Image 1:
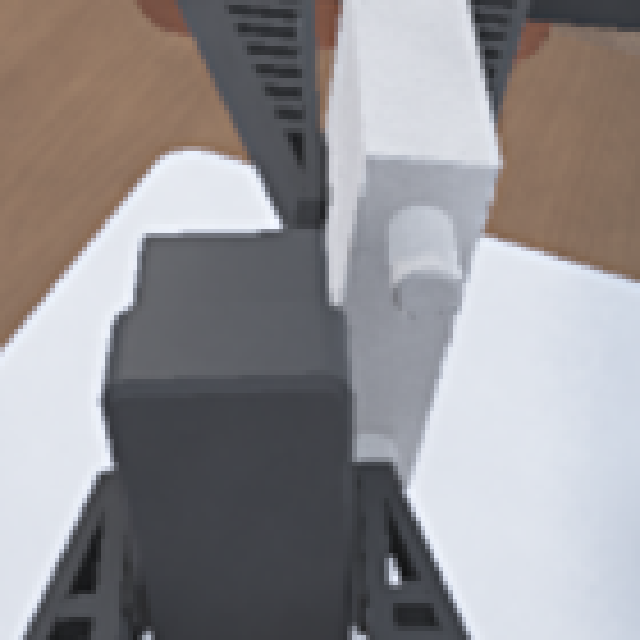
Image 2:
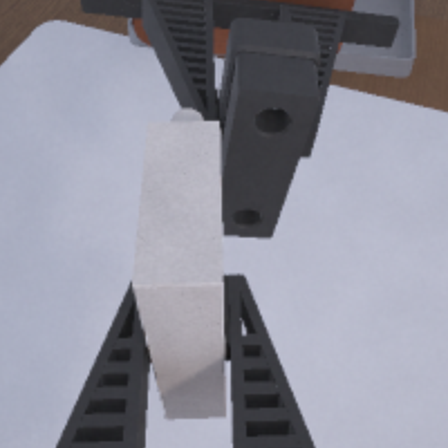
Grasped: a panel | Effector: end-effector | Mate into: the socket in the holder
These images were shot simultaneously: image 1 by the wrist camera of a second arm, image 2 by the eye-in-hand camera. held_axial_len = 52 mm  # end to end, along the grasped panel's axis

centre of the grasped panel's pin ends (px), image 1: (397, 417)
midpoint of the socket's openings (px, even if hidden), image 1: (251, 436)
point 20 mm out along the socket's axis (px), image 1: (253, 325)
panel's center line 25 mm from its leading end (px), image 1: (384, 273)
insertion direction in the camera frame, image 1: [0.06, 0.69, -0.72]
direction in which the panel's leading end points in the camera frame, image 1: [0.05, 0.75, -0.65]
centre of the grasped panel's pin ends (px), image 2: (192, 179)
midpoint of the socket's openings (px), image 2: (258, 176)
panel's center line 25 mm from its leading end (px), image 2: (190, 258)
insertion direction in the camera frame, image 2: [-0.03, -0.84, 0.54]
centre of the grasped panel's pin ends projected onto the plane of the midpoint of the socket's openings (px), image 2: (192, 172)
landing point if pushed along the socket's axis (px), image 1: (399, 432)

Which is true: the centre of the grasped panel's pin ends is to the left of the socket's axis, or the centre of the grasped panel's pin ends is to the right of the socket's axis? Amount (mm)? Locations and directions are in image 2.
left, 16.9 mm

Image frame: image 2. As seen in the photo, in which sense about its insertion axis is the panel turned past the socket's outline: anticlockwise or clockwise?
anticlockwise

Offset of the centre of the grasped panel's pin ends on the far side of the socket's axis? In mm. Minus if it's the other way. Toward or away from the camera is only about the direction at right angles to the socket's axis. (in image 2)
-2.1

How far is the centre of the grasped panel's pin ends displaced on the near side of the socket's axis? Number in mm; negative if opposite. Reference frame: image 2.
+2.1

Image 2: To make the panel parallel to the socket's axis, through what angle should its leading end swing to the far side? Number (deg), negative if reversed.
-5

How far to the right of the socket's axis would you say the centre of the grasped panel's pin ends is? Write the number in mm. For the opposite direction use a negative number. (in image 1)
+17.0

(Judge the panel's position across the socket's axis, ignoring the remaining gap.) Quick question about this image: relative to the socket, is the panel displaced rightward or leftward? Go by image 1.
It's displaced rightward.
